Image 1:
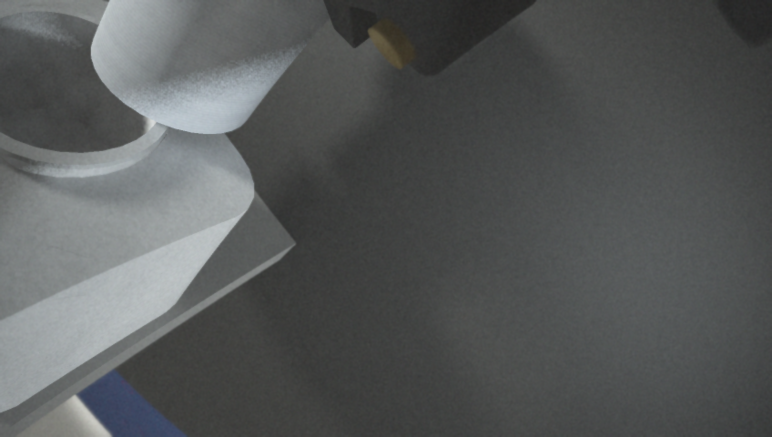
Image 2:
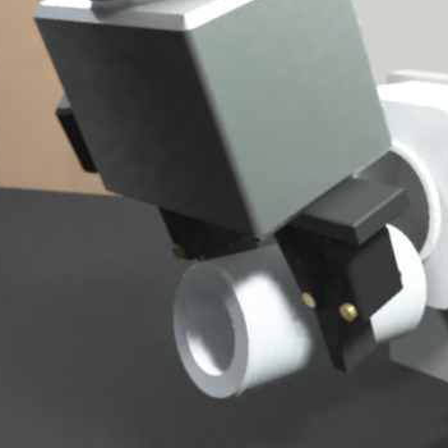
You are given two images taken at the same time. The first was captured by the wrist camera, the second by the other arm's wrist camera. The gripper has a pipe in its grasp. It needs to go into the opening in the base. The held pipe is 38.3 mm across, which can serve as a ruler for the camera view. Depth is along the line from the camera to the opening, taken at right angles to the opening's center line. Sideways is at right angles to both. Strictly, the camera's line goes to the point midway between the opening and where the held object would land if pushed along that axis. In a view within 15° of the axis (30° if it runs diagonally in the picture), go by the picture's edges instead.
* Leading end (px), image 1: x=176, y=68
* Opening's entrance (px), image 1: x=66, y=68
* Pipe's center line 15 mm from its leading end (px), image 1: x=213, y=8
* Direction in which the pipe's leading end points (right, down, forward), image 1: [-0.70, 0.58, 0.43]
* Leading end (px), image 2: x=383, y=280
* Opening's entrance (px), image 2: x=386, y=207
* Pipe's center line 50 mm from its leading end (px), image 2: x=257, y=317
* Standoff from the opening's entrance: 1.1 mm
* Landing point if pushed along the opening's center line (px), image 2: x=386, y=280
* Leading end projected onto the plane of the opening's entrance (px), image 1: x=173, y=72

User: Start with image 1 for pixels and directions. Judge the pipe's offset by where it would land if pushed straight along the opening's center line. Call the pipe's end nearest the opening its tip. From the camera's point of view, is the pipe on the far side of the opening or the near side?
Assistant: The far side

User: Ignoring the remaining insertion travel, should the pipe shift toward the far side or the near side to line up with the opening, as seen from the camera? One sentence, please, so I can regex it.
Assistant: It should shift toward the near side.

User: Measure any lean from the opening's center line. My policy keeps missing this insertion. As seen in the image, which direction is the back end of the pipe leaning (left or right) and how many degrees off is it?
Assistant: Left, 2 degrees

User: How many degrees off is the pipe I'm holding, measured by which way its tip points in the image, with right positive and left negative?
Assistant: 2°

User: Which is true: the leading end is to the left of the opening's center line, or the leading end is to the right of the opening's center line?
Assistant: Right

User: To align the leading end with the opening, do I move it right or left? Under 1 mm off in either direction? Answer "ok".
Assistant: Left

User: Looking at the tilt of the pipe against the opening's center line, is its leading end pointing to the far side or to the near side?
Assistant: Far side

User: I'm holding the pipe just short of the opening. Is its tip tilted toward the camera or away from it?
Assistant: Away from the camera.
